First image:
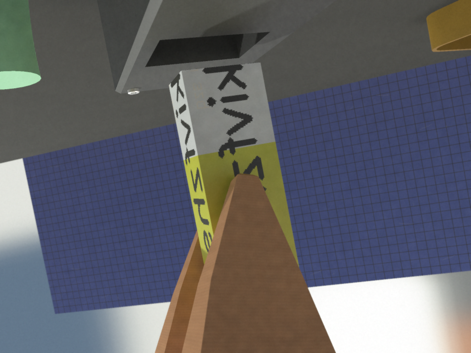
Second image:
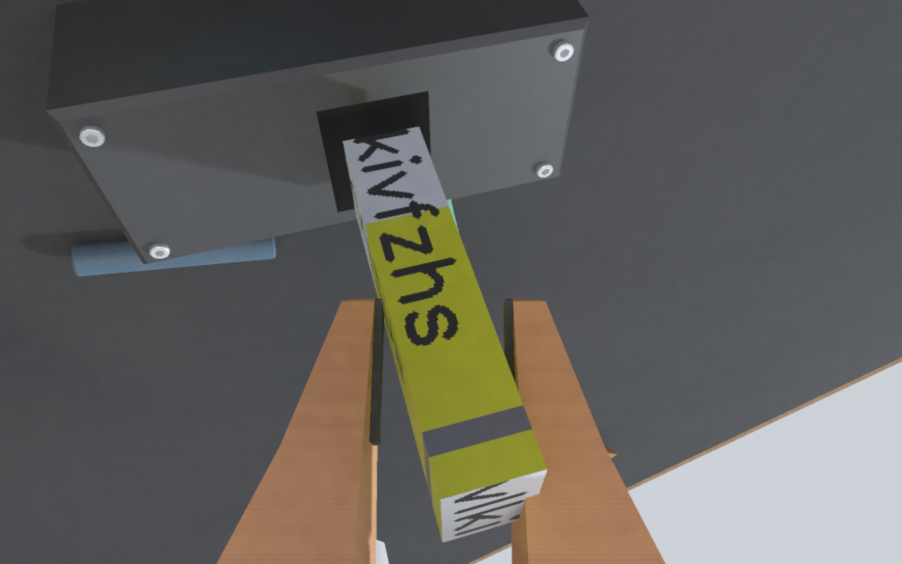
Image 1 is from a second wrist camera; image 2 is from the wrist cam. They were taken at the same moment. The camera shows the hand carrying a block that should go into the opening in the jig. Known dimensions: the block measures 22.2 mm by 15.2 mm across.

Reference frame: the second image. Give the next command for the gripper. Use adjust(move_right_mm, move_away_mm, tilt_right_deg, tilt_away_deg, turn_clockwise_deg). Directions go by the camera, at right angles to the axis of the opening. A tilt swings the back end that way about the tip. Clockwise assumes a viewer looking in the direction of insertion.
adjust(-0.1, 1.1, 0, 0, 0)
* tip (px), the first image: (213, 73)
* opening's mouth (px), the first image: (204, 50)
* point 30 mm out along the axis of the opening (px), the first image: (225, 156)
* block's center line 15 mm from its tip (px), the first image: (223, 127)
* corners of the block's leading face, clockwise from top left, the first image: (181, 70), (260, 62), (239, 77), (168, 85)
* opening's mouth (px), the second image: (379, 156)
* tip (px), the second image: (385, 174)
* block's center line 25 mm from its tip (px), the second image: (414, 266)
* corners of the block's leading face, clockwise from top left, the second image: (342, 141), (418, 126), (423, 202), (356, 216)
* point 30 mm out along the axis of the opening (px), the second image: (413, 262)
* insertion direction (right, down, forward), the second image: [-0.28, -0.78, 0.56]
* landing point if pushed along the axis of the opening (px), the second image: (379, 152)
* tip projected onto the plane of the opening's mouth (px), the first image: (208, 49)
